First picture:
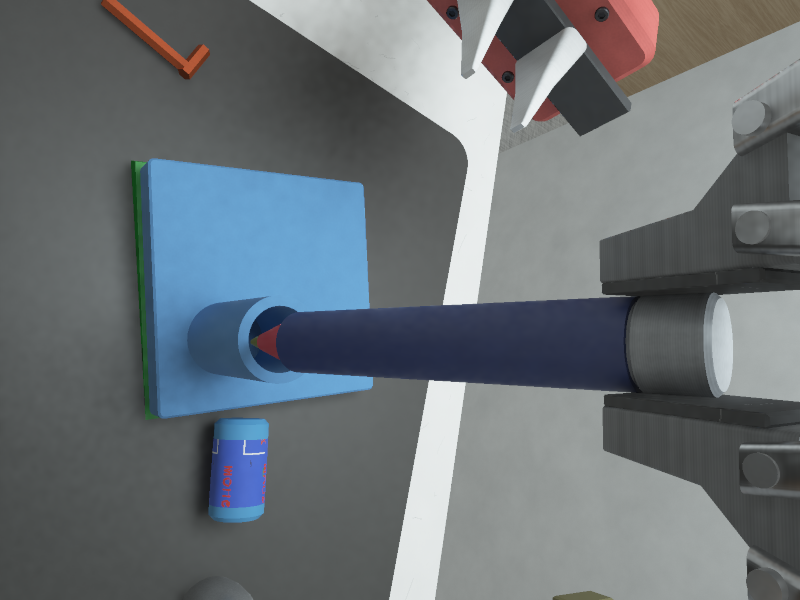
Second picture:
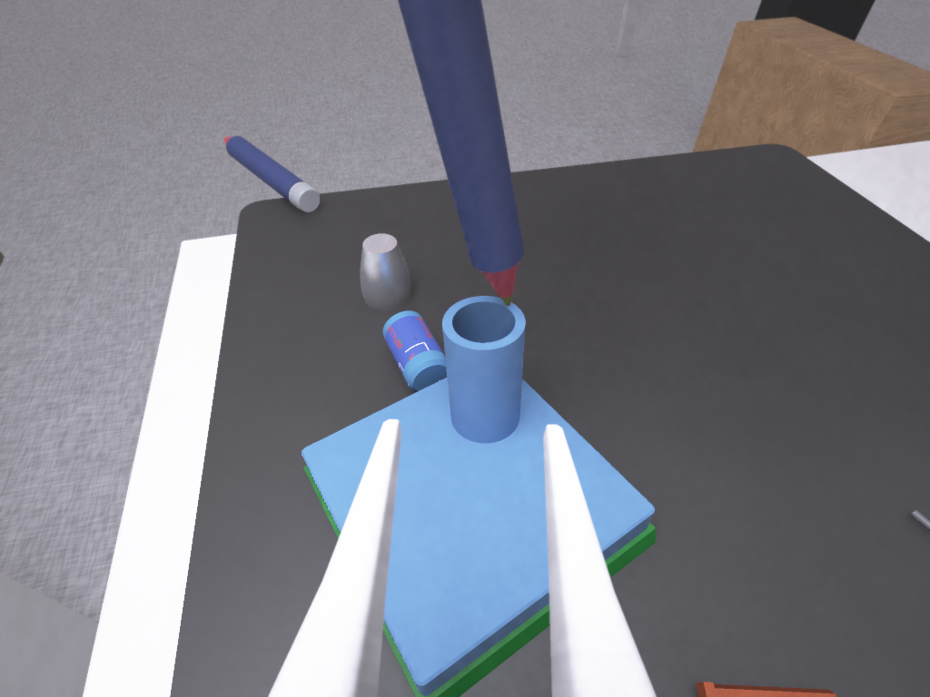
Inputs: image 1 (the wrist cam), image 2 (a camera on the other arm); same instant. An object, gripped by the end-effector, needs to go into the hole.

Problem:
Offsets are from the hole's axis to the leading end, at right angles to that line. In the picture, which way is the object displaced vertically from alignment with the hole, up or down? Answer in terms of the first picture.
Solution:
Down
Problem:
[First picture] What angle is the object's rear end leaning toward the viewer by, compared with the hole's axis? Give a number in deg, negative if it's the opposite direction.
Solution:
-12.3
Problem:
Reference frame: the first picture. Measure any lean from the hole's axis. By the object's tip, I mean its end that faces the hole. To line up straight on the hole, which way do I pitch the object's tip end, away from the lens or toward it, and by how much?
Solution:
Away from the lens, 12.3°
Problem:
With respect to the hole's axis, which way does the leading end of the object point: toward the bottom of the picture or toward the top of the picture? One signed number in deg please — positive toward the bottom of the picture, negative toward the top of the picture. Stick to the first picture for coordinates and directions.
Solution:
+0.5
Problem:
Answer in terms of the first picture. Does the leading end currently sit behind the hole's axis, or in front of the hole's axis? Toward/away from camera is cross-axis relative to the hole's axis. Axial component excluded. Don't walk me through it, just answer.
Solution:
in front
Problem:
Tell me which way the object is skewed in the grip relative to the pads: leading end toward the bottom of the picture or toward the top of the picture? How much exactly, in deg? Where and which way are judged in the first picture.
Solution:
0.3° down
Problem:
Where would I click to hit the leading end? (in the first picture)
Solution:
(252, 341)
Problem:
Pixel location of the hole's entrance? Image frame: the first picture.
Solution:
(280, 339)
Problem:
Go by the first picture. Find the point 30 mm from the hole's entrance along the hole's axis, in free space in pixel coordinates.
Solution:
(324, 339)
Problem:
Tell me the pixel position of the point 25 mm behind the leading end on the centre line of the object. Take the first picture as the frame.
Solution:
(302, 342)
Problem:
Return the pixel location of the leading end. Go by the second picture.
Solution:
(508, 304)
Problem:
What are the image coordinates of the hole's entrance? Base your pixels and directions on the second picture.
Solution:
(483, 321)
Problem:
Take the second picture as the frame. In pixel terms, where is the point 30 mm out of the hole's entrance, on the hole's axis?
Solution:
(482, 250)
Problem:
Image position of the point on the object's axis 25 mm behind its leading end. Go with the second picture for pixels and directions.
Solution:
(496, 251)
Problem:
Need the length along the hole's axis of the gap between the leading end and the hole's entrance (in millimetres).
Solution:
2.6
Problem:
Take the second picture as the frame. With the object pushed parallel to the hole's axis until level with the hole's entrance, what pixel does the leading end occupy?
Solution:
(508, 309)
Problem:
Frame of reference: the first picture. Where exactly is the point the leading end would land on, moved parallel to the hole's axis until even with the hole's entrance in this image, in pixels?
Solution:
(249, 341)
